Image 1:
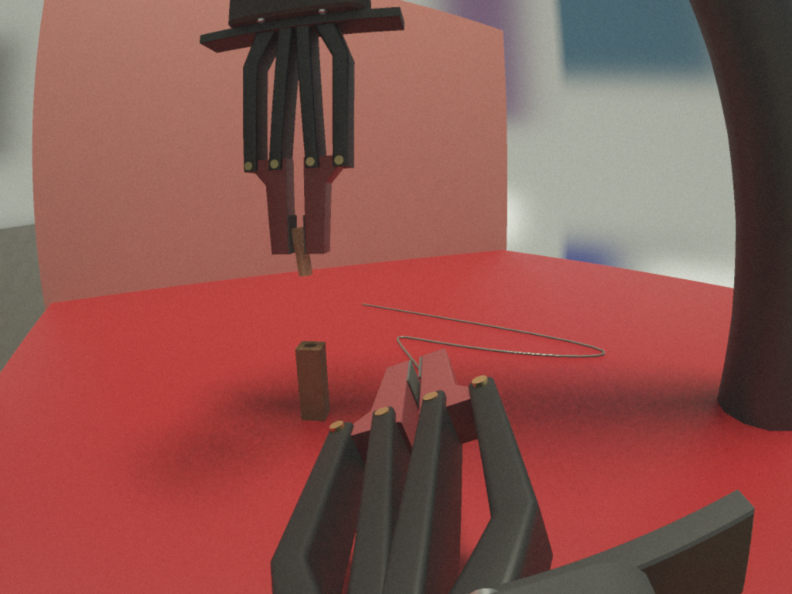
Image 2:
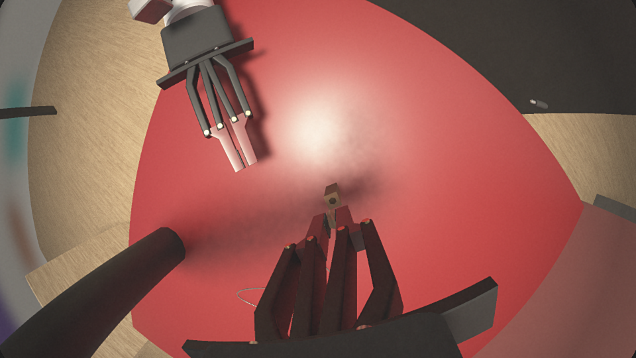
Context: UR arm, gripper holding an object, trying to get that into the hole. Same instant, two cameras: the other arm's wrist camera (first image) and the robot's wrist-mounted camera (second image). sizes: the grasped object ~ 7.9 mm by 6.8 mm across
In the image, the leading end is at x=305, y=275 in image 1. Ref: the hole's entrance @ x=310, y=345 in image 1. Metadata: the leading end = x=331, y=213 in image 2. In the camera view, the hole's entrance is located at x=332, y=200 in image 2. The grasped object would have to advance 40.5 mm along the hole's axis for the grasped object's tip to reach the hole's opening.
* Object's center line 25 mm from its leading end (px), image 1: x=298, y=229
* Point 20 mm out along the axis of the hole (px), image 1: x=308, y=311
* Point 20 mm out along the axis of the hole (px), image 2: x=332, y=207
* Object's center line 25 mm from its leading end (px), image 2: x=333, y=223
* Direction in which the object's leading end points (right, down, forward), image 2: [-0.02, -0.15, 0.99]
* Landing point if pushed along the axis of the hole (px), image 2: x=332, y=200
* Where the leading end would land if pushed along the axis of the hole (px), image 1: x=310, y=346
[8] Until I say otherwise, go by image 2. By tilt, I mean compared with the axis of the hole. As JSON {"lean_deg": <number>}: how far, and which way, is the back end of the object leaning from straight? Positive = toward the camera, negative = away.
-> {"lean_deg": 3}
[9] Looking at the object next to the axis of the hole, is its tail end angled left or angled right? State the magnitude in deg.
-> Right, 6 deg
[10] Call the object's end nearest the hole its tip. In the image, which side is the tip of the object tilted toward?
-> Left
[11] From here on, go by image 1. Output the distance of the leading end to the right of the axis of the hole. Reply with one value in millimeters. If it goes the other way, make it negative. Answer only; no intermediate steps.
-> -0.3
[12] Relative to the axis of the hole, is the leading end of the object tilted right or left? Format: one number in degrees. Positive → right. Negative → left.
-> 6
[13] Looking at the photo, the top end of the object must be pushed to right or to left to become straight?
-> right
